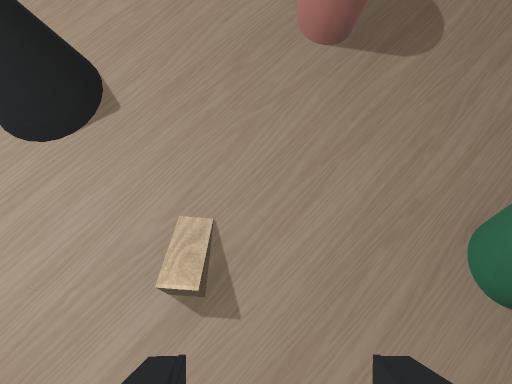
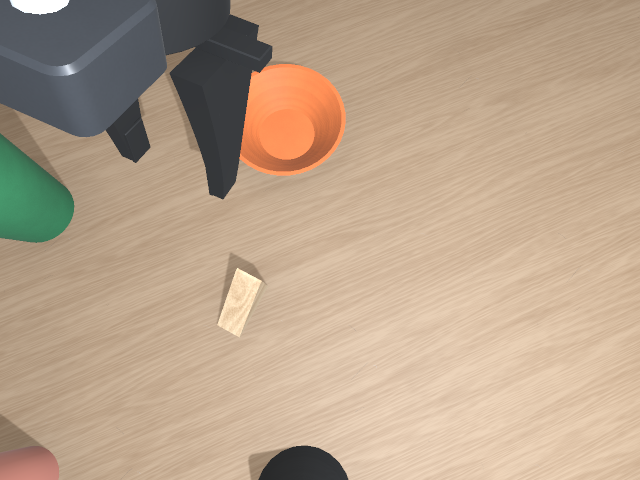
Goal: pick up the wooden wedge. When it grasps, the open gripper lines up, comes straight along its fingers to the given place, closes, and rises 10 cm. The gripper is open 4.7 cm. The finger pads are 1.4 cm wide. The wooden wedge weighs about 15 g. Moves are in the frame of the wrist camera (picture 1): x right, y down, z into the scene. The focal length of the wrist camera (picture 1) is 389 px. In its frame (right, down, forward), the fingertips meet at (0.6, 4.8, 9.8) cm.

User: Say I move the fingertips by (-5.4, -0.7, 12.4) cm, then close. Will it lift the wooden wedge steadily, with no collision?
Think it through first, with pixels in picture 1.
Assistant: Open fingertips: (130, 264) and (213, 264)
Their height above the table: 2.2 cm
Way in: clear.
The fingers overlap it by 2.3 cm from their tips.
Width at the pads: 2.1 cm
Once gripped, the pads press on it head-on.
Weight: about 15 g
Center of mass: (187, 263)
The pads can hold that.
Answer: Yes.

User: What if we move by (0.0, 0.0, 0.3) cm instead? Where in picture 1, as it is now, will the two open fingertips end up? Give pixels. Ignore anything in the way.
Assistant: (187, 377) and (368, 376)

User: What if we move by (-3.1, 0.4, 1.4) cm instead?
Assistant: (87, 372) and (251, 372)

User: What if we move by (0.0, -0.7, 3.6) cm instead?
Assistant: (204, 309) and (340, 309)

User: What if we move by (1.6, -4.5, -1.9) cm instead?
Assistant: (247, 204) and (476, 206)
